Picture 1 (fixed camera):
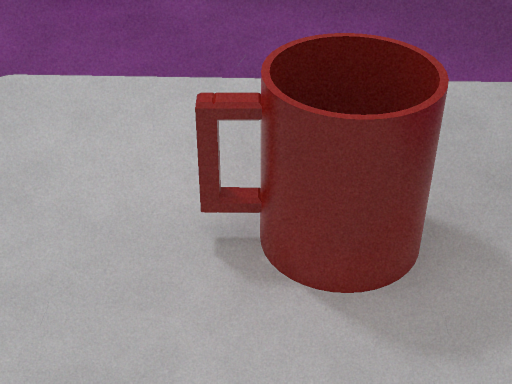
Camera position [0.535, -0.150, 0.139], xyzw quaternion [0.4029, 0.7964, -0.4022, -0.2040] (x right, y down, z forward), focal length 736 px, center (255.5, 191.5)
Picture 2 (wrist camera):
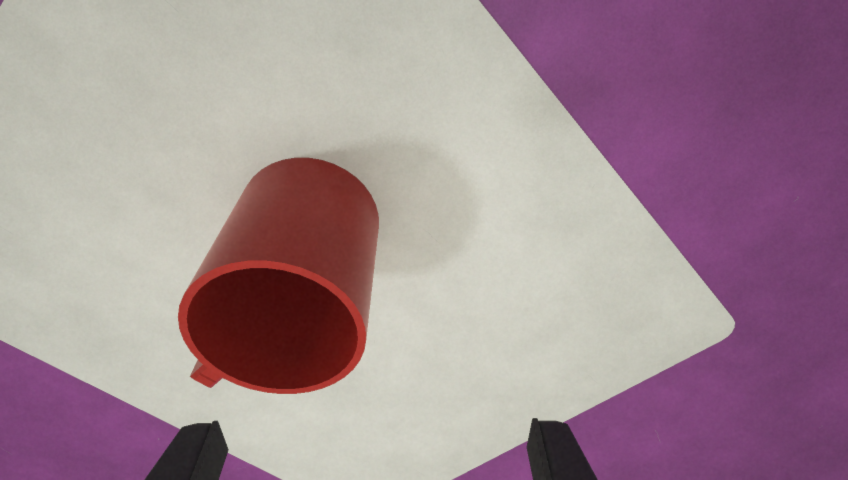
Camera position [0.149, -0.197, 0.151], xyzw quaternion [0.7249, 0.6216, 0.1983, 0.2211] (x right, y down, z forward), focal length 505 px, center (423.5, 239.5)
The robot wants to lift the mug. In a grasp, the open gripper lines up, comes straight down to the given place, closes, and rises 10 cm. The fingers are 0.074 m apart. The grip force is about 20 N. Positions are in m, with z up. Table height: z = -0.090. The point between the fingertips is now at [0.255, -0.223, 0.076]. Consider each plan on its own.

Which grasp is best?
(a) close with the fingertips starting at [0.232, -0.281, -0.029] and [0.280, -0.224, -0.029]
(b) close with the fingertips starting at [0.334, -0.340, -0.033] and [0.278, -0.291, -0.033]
(b)

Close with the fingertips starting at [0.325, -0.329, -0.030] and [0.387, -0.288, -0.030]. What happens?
A finger hits the mug on the way in.

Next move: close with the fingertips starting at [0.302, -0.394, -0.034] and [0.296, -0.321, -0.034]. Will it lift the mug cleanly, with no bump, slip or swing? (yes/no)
no

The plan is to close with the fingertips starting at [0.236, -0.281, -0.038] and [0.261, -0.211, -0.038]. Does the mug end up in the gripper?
No

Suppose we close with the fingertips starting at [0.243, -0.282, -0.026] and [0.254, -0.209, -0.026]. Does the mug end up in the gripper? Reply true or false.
false

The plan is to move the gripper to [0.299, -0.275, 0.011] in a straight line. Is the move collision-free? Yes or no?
Yes

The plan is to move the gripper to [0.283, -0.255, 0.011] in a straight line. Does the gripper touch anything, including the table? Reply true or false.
false
